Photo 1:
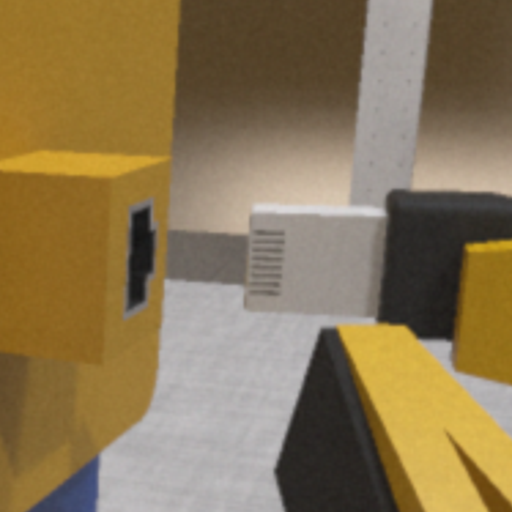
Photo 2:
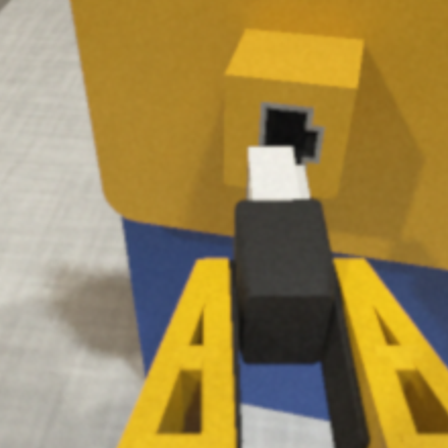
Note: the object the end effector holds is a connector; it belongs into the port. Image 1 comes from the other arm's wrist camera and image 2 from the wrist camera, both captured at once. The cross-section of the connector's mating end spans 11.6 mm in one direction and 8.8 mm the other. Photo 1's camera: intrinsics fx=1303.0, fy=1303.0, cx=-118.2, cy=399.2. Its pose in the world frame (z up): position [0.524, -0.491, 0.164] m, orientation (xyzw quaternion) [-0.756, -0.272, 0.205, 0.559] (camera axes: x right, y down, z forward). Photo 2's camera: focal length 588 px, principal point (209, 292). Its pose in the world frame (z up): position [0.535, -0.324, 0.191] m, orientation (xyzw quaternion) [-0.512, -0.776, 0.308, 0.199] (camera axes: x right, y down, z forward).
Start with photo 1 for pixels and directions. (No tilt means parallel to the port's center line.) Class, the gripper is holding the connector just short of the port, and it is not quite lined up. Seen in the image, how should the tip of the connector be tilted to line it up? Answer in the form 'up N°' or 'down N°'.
up 3.0°
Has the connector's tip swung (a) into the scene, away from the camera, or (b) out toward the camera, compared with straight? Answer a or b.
b
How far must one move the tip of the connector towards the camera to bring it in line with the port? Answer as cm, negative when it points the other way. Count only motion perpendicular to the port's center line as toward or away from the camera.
-0.10
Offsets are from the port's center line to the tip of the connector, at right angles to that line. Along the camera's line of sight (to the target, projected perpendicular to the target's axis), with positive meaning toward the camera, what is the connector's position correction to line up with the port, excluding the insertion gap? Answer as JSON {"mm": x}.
{"mm": -1.0}
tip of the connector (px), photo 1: (247, 257)
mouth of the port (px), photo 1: (138, 258)
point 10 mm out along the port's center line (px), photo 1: (218, 265)
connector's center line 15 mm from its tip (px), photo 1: (382, 262)
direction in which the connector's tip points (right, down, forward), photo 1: [-0.96, -0.07, 0.28]
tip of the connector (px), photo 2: (267, 178)
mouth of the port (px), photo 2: (284, 140)
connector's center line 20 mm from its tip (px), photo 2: (277, 264)
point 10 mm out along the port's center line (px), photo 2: (274, 173)
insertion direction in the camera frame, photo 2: [0.23, -0.71, 0.66]
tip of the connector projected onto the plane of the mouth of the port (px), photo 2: (280, 132)
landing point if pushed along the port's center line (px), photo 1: (137, 247)
